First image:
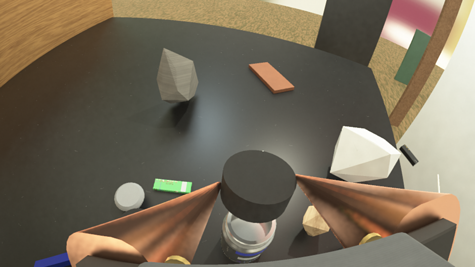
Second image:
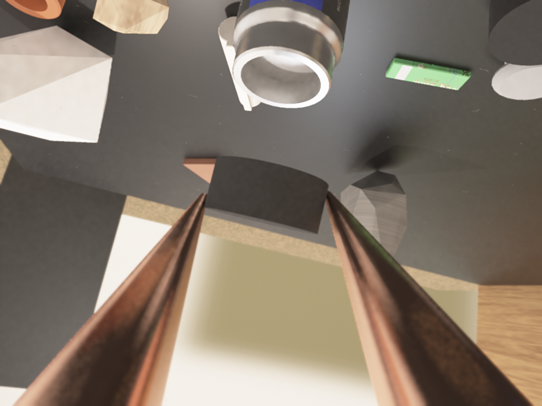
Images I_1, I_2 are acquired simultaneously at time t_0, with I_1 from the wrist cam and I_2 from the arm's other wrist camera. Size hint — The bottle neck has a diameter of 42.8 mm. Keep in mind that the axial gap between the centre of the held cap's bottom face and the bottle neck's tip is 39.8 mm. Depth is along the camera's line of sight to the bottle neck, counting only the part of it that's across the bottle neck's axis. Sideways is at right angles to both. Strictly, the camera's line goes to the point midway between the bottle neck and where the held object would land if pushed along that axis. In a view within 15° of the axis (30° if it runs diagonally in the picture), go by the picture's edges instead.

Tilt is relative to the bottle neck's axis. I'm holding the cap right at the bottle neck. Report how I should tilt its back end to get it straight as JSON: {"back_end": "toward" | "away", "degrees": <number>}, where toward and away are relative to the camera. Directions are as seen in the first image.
{"back_end": "toward", "degrees": 12}
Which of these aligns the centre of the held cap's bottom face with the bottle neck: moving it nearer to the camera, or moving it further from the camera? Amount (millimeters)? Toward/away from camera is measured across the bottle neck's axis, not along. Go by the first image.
nearer, 3.4 mm
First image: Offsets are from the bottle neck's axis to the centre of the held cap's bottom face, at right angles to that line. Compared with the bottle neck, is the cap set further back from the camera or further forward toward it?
Further back
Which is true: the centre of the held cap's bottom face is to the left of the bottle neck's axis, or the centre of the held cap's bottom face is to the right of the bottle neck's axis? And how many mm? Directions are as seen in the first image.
left, 5.0 mm
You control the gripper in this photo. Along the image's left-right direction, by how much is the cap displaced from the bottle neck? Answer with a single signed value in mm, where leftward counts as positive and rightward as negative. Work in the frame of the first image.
+5.0 mm
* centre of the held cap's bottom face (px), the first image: (254, 194)
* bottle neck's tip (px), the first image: (251, 221)
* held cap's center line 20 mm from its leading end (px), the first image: (260, 174)
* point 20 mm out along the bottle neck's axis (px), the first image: (255, 212)
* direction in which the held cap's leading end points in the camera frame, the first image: [-0.14, 0.81, 0.56]
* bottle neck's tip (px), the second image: (280, 82)
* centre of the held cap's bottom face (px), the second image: (272, 173)
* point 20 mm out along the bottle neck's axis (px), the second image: (272, 123)
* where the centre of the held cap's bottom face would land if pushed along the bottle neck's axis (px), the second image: (287, 89)
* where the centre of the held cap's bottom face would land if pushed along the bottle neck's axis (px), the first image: (247, 215)
